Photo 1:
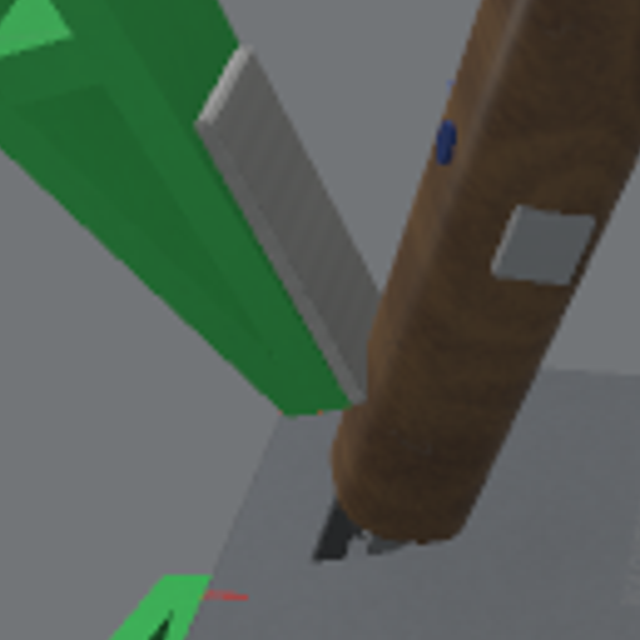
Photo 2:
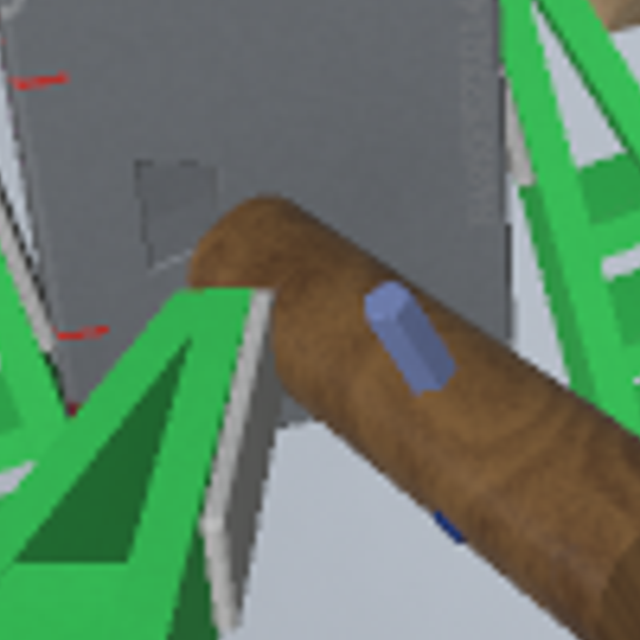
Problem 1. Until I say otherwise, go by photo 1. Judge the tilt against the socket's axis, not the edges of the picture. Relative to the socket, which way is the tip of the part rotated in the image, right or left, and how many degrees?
Left, 21 degrees
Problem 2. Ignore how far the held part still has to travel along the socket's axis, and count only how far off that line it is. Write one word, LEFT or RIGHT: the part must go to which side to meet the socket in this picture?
LEFT
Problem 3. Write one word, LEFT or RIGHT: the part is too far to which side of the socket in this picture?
RIGHT
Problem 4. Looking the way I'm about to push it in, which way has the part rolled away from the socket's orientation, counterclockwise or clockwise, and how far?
Counterclockwise, 23°.
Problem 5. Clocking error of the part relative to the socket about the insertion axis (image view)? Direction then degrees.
CCW 23 deg
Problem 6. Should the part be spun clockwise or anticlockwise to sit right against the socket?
clockwise
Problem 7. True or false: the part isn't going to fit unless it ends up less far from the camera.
False
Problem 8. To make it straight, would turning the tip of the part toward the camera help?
Yes
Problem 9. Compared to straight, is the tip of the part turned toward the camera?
No
